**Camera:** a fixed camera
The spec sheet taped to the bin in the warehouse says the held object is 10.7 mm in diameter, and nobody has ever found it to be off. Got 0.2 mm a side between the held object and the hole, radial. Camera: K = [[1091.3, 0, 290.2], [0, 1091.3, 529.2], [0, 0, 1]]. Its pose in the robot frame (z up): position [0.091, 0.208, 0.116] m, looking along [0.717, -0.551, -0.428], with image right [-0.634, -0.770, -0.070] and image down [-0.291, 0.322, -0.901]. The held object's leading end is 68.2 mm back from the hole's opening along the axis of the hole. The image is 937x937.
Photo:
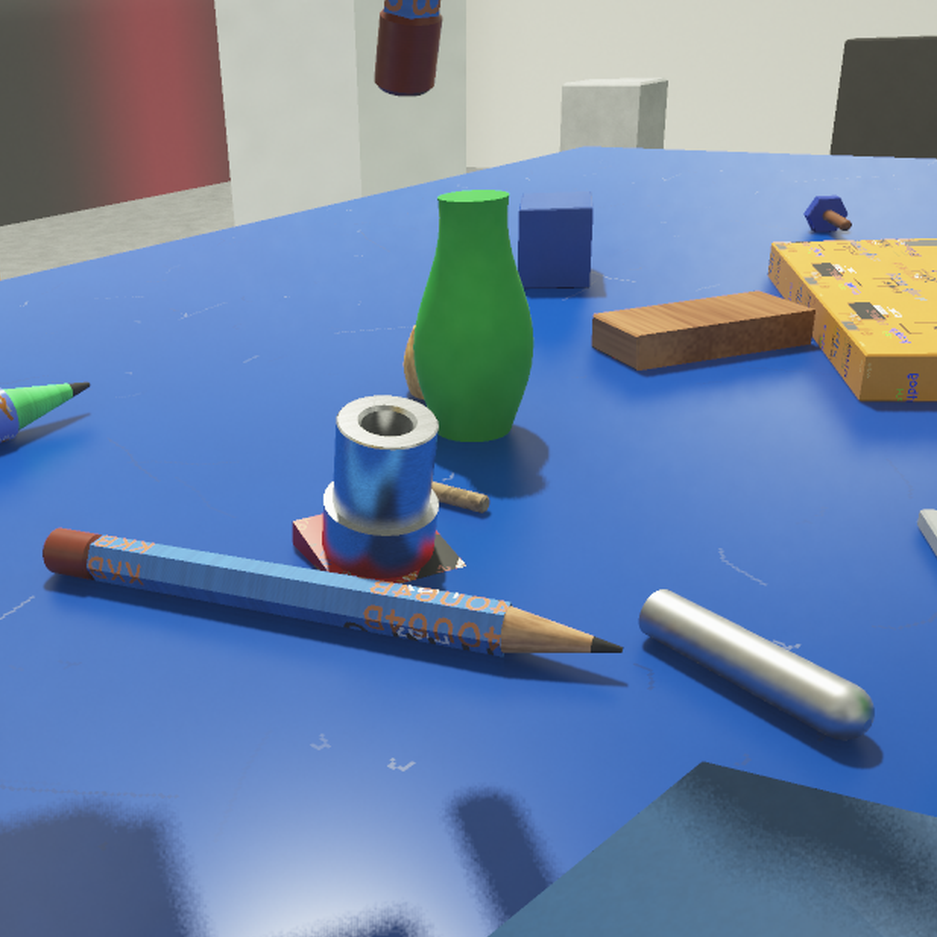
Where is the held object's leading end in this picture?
[403, 87]
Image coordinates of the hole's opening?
[387, 420]
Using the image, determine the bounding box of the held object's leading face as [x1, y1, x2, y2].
[379, 78, 428, 96]
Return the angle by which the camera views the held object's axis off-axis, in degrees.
71 degrees
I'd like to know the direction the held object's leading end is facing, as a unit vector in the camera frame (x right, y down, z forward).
[-0.04, 0.74, 0.67]
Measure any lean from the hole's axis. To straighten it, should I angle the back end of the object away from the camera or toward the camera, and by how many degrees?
Away from the camera, 5 degrees
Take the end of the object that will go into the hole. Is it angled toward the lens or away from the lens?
Away from the lens
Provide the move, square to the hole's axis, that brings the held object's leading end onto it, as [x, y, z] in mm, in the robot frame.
[-1.8, -0.7, -0.3]
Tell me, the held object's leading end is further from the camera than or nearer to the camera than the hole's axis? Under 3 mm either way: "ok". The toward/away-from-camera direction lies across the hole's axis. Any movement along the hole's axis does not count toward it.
ok
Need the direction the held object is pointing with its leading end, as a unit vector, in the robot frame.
[0.28, -0.10, -0.95]
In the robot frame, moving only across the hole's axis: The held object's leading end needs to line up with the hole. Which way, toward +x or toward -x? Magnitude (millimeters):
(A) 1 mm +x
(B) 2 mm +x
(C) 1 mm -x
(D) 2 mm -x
D
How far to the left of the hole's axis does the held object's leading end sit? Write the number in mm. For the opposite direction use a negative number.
+2
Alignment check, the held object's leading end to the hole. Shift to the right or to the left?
Right
